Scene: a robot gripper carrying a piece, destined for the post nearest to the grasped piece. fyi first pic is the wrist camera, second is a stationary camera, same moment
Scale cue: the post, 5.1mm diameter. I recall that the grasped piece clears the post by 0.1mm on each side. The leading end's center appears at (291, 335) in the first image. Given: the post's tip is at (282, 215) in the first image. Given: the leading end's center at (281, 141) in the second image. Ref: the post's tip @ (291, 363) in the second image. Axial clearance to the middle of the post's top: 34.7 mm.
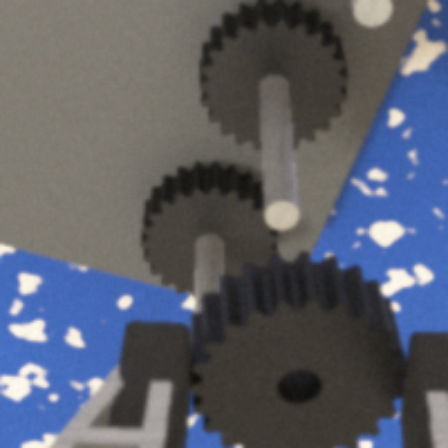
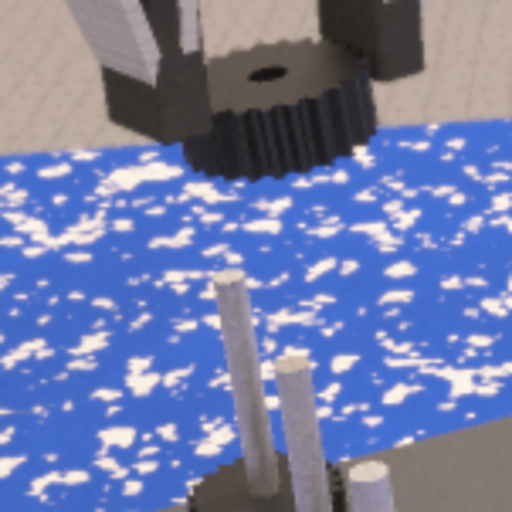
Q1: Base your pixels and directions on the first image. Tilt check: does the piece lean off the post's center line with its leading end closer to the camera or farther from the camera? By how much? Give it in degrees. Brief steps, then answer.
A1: If it were straight, the piece would be seen about 40° from end-on
It's seen about 40° from end-on
Its back end leans 40 - 40 = 0°
=> 0 degrees
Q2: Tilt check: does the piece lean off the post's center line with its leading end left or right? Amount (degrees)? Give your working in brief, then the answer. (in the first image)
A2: Leading end at (291, 335)
10 mm back along its center line: (300, 390)
If it were straight, that would be at (295, 390)
The difference has a component of 4.7 px right
At about 8.6 px/mm, that's 4.7 / 8.6 = 0.5 mm
Its back end leans asin(0.5 / 10) = 3° that way, so its leading end points left
=> 3 degrees left
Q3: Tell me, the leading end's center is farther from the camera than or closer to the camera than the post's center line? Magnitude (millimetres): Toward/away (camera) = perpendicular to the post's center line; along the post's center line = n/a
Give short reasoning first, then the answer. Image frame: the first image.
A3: The first image: leading end at (291, 335), post at (282, 215)
The second image: leading end at (281, 141), post at (291, 363)
Let g be the gap along the axis, d the offset away from the first image's camera, and s the offset to the right in the first image
s ≈ 0.3 mm
In the first image it looks 14.8 mm out along the axis: 0.57 g + 0.82 d = 14.8
In the second image it looks 29.0 mm out along the axis: 0.9 g + 0.36 d - 0.25 s = 29.0
Solving: g = 34.7 mm, d = -6.1 mm
=> 6.1 mm closer
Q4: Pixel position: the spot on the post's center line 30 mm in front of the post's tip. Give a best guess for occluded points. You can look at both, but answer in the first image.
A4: (290, 348)
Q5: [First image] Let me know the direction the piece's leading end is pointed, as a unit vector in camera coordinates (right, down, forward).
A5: [-0.08, -0.57, 0.81]
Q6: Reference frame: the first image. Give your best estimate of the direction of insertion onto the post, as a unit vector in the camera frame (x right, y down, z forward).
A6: [-0.03, -0.57, 0.82]
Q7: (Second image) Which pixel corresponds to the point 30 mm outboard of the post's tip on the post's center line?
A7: (260, 164)
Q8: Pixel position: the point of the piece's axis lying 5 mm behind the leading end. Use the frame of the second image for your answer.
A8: (274, 105)
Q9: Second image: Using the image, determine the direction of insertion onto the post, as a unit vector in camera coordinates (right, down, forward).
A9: [0.09, 0.88, 0.46]
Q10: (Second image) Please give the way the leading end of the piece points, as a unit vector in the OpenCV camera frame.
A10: [0.13, 0.86, 0.49]
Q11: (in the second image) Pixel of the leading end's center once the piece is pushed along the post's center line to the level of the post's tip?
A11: (317, 376)
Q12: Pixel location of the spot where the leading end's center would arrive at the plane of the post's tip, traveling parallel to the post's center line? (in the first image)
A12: (281, 180)
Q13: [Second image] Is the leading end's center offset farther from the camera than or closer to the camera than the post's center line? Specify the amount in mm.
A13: 5.1 mm closer
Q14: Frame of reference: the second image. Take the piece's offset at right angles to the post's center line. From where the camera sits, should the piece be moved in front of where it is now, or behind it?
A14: behind
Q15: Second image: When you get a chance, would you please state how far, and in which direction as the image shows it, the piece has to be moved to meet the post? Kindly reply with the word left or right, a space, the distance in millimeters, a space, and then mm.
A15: left 3.3 mm
